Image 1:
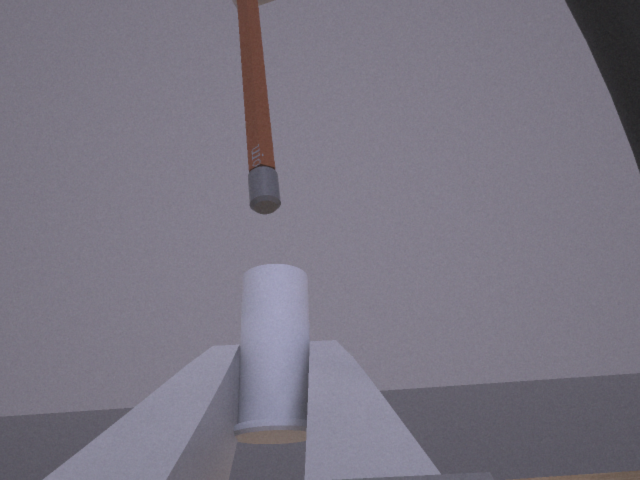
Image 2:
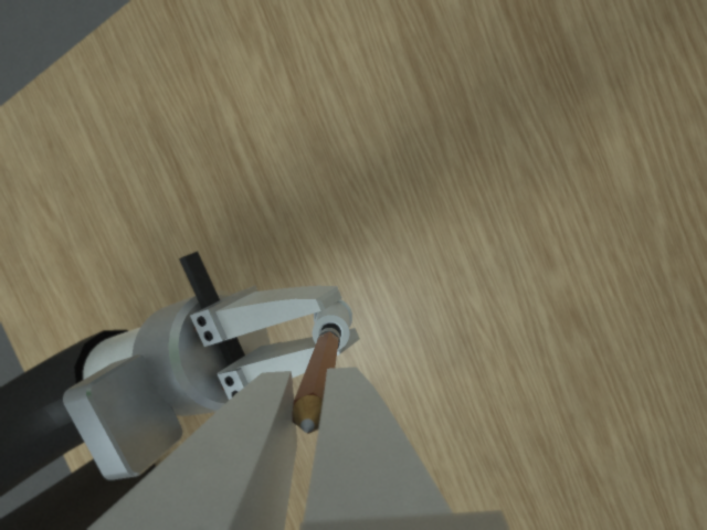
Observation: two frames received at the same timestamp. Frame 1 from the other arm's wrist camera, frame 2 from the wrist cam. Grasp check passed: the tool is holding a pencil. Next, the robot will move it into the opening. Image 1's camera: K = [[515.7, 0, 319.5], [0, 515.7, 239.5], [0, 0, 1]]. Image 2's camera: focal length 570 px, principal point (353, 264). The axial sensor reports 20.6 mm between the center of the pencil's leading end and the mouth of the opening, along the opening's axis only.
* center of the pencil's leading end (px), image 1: (265, 207)
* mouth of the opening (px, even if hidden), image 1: (275, 278)
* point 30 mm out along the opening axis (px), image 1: (275, 174)
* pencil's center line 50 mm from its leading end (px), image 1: (254, 74)
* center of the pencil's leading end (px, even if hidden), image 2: (329, 338)
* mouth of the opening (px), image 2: (330, 333)
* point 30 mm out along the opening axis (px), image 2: (328, 352)
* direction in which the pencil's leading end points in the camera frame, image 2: [-0.01, -0.01, 1.00]
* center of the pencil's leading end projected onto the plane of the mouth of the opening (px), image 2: (331, 326)
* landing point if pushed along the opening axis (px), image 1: (264, 281)
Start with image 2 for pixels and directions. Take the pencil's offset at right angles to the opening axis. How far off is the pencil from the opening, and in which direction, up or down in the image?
2.8 mm up
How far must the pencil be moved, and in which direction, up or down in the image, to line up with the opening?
2.8 mm down
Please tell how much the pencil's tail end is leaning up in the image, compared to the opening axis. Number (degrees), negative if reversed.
5.1
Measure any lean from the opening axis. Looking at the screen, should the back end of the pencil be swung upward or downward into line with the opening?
downward
